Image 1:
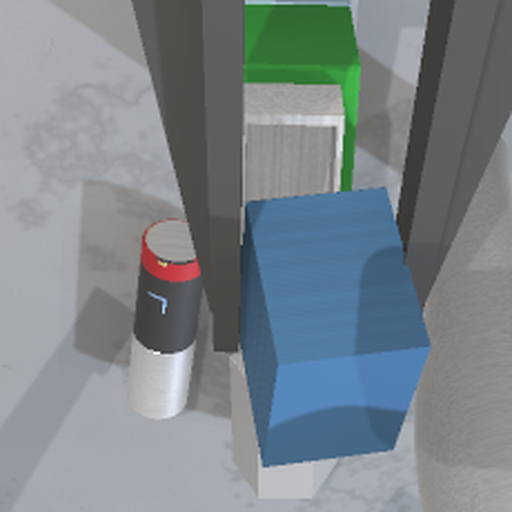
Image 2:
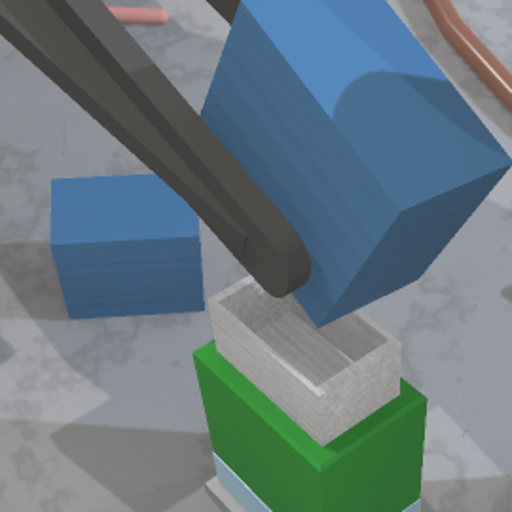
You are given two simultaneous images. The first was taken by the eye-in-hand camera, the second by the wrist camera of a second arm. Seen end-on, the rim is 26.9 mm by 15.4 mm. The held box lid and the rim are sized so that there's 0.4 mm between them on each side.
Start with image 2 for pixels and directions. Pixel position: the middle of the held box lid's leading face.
(304, 216)

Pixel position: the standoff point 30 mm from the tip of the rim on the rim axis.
(286, 141)

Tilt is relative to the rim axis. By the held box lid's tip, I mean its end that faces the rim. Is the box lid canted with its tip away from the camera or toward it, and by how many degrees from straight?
Tip away from the camera, 15°

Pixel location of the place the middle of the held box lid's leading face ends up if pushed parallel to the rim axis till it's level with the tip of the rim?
(311, 313)

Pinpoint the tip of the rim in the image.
(301, 320)

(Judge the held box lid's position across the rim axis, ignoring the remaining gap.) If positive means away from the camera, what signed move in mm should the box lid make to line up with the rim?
-1.3 mm

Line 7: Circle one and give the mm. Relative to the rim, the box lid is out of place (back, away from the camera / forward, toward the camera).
Back, away from the camera, 1.3 mm

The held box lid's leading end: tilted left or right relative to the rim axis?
Left

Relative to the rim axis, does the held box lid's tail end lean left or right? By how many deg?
Right, 23 deg

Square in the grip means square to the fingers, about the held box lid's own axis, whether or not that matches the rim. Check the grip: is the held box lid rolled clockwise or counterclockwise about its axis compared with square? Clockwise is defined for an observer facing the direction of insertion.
Clockwise

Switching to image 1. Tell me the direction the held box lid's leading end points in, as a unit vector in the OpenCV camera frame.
[-0.16, -0.81, 0.56]

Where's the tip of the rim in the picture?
(288, 194)

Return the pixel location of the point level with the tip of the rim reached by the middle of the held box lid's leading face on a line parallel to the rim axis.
(302, 194)

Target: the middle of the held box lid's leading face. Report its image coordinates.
(305, 256)

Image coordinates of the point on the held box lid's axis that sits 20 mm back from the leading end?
(334, 383)

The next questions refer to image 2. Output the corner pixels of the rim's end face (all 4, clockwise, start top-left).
(207, 299), (285, 254), (401, 342), (319, 396)

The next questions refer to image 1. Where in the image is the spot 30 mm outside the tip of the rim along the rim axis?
(292, 306)
